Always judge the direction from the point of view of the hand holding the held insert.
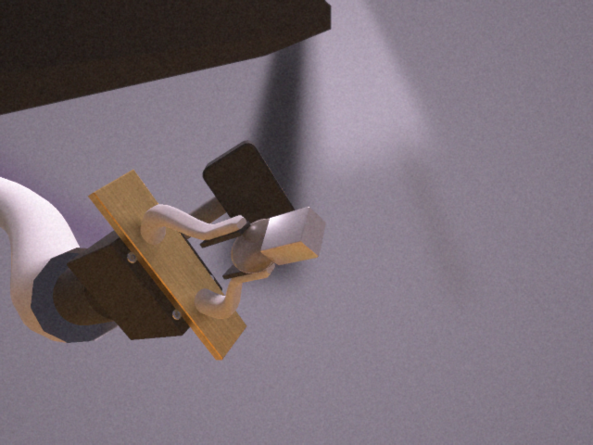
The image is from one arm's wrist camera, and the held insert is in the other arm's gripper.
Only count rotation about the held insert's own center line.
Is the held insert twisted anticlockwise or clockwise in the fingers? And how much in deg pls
Clockwise, 23.9 deg

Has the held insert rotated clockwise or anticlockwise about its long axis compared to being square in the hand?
Clockwise
